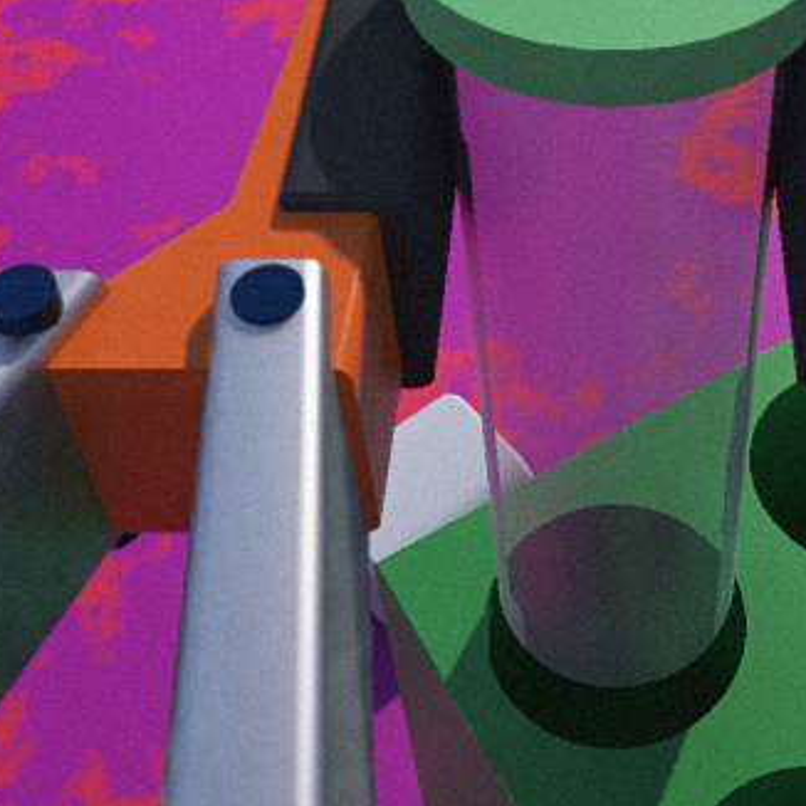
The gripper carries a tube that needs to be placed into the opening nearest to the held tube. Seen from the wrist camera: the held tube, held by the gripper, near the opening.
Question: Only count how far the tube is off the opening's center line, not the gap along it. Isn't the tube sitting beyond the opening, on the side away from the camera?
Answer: Yes
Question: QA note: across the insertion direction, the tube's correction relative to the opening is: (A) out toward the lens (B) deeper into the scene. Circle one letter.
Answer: A
